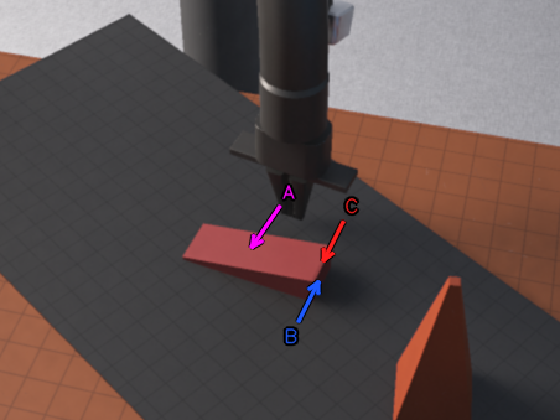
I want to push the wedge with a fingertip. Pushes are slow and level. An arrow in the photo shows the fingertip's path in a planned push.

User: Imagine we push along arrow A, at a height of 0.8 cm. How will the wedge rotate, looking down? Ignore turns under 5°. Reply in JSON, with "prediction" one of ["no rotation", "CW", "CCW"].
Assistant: {"prediction": "CCW"}
